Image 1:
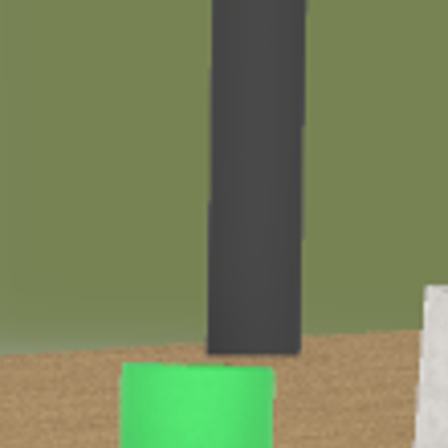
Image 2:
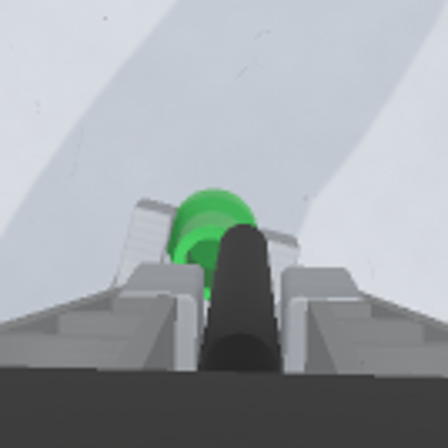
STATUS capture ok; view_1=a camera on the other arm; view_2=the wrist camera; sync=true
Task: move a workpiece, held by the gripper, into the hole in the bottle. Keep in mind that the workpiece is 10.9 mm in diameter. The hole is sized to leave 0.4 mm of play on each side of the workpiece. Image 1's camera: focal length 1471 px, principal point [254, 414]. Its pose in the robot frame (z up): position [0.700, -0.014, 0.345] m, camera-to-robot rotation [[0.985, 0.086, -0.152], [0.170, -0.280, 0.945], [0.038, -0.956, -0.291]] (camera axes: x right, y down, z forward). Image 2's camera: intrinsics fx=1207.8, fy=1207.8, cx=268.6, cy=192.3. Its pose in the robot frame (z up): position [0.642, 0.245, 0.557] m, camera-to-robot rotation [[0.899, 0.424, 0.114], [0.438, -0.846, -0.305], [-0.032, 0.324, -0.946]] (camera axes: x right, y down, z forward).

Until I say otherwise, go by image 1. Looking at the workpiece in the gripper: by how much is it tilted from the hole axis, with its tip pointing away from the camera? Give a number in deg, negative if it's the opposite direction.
0

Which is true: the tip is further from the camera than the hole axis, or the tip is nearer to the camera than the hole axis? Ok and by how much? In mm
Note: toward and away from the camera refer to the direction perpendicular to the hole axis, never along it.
Further, 5.8 mm

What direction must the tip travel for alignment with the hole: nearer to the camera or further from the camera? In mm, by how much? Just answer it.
Nearer, 5.8 mm
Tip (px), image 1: [253, 356]
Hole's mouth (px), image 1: [198, 365]
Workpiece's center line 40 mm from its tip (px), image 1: [259, 6]
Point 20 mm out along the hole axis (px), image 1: [203, 185]
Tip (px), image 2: [243, 247]
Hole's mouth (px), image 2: [210, 263]
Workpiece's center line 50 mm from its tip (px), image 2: [242, 282]
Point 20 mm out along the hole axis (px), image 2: [208, 277]
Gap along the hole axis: 1.1 mm
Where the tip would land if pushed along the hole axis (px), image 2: [243, 246]
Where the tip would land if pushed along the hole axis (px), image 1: [253, 366]
